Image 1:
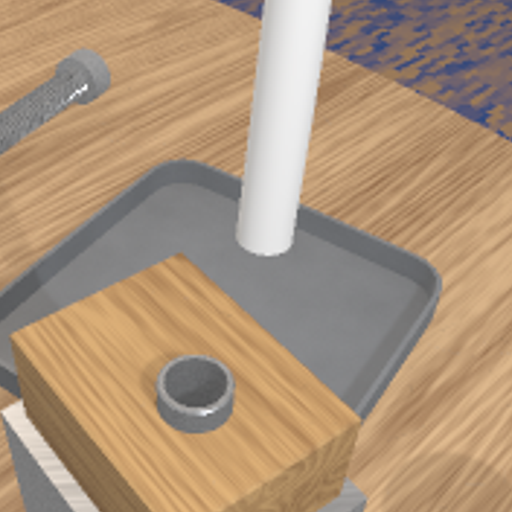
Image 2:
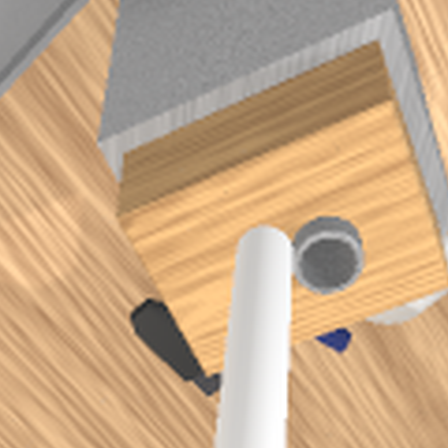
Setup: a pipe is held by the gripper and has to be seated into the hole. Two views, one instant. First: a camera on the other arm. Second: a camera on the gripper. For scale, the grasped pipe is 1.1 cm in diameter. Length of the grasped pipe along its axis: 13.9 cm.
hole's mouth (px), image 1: (195, 382)
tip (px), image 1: (264, 238)
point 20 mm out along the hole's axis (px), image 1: (198, 311)
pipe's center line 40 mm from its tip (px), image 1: (290, 50)
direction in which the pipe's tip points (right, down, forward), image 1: [-0.07, 0.74, 0.66]
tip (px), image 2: (264, 252)
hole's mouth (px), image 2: (328, 264)
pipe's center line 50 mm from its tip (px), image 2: (253, 403)
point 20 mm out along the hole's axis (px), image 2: (334, 317)
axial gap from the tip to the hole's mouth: 22.2 mm
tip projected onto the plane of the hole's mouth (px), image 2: (262, 194)
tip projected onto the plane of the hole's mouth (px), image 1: (255, 317)

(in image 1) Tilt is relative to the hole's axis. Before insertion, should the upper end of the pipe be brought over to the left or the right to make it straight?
left

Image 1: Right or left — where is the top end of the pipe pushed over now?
It is pushed over to the right.

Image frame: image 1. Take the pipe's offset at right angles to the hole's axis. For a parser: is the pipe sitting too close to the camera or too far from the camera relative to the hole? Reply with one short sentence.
It is too far from the camera.

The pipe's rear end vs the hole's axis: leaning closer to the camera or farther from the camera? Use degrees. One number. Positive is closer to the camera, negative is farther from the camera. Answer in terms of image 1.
-5

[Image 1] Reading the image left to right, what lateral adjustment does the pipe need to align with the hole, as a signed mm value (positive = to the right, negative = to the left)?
-11.4 mm

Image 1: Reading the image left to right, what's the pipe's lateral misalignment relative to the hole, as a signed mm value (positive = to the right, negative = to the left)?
+11.4 mm

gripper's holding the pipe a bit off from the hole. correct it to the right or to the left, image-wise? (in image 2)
to the right

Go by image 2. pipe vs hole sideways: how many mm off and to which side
12.9 mm, left

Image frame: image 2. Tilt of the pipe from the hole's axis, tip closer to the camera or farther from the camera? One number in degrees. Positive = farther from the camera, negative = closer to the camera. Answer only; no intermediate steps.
4

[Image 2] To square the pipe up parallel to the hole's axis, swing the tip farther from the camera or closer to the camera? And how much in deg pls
closer, 4°
